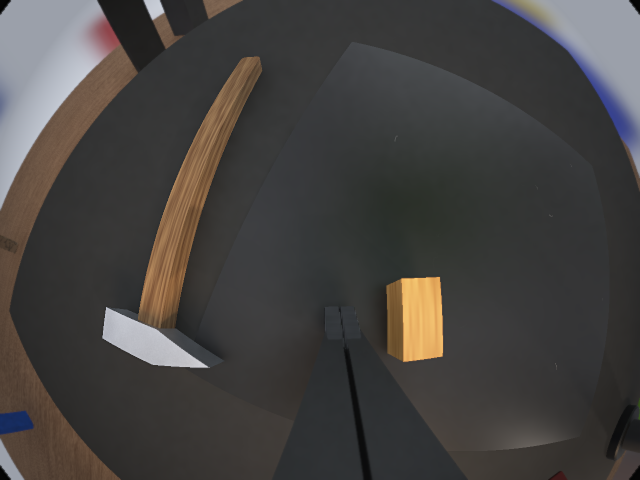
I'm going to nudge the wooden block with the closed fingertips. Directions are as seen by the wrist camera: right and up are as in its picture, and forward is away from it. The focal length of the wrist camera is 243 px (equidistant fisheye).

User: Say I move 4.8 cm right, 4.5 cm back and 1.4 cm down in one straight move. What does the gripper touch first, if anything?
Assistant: The wooden block

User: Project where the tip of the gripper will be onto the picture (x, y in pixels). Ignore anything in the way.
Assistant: (455, 375)

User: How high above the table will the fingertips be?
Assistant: 4.5 cm

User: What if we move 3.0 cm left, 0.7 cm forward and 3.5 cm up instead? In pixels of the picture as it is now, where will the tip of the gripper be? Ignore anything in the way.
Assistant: (284, 257)
